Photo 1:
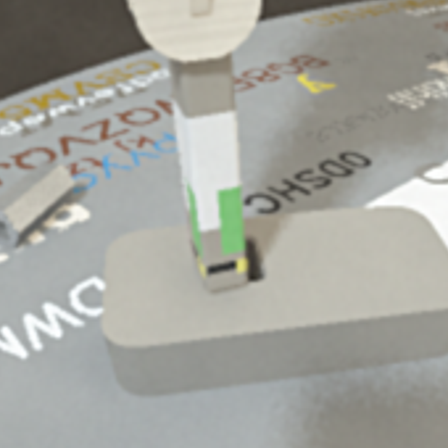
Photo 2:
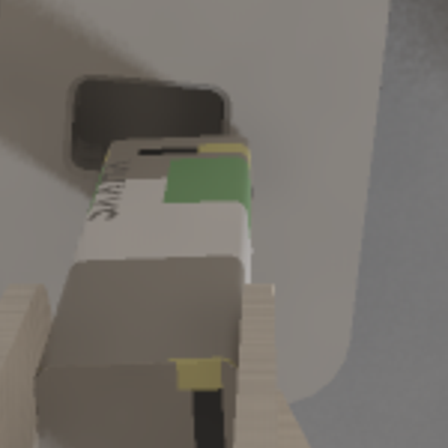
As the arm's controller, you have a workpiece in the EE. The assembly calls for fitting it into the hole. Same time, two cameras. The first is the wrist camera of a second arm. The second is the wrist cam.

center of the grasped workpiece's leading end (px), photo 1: [218, 267]
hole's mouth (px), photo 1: [236, 259]
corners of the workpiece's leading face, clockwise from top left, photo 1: [190, 253], [229, 245], [248, 282], [206, 292]
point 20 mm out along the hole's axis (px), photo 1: [232, 181]
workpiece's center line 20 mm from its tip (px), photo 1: [210, 186]
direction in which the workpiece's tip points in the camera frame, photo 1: [0.04, 0.73, 0.68]
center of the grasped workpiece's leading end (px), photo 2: [181, 178]
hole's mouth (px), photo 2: [146, 132]
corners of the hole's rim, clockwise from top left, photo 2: [75, 79], [226, 92], [217, 183], [68, 170]
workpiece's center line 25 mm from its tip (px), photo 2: [167, 257]
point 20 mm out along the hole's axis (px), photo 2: [140, 185]
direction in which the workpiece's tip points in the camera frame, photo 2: [0.04, -0.26, 0.96]
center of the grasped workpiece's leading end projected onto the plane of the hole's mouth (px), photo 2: [181, 175]
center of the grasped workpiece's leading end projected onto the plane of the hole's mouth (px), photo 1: [218, 272]
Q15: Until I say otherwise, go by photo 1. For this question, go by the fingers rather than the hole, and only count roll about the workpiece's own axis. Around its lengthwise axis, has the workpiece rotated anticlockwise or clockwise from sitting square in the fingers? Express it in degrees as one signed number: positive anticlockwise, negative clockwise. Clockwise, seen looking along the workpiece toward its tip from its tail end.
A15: 2
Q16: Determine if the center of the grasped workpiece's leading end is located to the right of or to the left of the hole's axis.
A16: left
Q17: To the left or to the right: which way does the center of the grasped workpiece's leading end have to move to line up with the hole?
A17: right
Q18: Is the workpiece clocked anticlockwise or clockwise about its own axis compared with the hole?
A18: anticlockwise
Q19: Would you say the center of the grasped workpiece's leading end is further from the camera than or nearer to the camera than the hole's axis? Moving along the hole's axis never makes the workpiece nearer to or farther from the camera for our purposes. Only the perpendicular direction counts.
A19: nearer
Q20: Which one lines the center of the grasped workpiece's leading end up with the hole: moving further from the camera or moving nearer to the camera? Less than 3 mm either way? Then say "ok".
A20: further
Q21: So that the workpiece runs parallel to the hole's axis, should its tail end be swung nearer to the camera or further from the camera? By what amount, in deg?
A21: 2 degrees nearer
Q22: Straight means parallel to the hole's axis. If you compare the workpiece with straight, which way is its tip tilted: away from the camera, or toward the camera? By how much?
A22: Toward the camera, 2 degrees
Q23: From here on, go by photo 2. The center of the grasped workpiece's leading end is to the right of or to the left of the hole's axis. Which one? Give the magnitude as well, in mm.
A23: 4 mm right
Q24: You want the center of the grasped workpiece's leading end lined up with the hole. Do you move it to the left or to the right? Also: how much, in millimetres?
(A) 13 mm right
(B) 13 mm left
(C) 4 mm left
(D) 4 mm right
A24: C
